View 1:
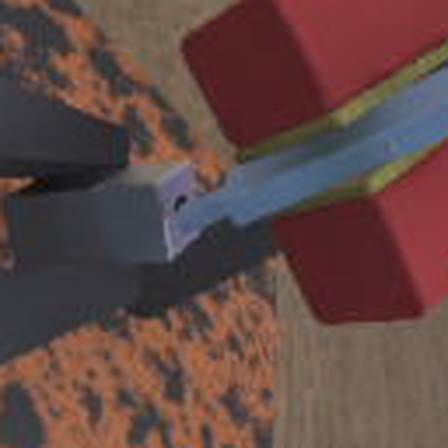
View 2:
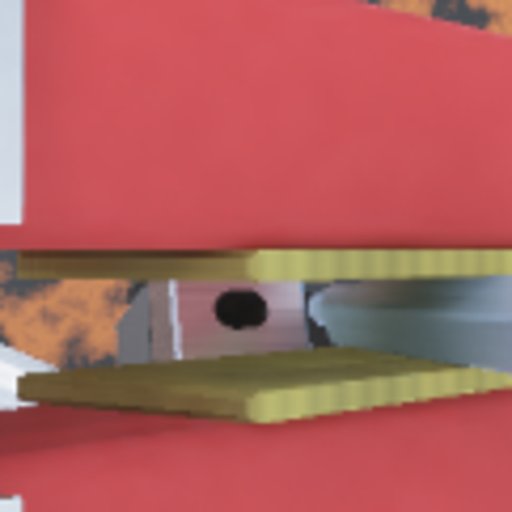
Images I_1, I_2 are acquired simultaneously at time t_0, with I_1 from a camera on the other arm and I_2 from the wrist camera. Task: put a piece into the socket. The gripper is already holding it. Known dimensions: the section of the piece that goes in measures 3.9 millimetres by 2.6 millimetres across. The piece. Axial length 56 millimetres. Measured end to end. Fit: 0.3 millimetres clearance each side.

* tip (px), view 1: [183, 219]
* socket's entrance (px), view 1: [182, 208]
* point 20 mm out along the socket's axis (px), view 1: [340, 194]
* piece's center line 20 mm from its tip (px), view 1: [337, 151]
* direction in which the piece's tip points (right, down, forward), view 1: [-0.71, 0.37, 0.60]
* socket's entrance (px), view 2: [241, 309]
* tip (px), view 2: [330, 304]
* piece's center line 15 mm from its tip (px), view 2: [409, 311]
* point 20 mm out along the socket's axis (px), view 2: [318, 228]
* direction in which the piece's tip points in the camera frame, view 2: [-0.40, 0.00, 0.92]
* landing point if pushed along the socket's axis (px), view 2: [319, 313]
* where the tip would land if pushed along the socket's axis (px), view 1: [162, 221]
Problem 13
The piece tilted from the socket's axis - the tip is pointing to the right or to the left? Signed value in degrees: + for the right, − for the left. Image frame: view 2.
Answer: -4
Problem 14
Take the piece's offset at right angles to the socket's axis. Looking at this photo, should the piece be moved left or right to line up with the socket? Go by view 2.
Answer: It should be moved left.
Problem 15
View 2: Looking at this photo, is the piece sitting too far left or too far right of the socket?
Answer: It's sitting too far right.
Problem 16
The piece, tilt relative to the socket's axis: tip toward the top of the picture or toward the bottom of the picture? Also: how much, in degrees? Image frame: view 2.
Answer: 17° up
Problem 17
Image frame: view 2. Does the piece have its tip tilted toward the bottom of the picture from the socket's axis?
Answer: no
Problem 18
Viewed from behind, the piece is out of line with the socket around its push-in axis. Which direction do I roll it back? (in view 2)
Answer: Clockwise
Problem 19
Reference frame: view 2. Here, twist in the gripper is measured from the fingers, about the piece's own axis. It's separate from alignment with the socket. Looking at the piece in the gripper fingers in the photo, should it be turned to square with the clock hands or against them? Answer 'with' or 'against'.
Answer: with
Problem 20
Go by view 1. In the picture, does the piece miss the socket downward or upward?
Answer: It misses downward in the picture.
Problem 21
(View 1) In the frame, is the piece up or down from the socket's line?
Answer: It's down from the line in the frame.
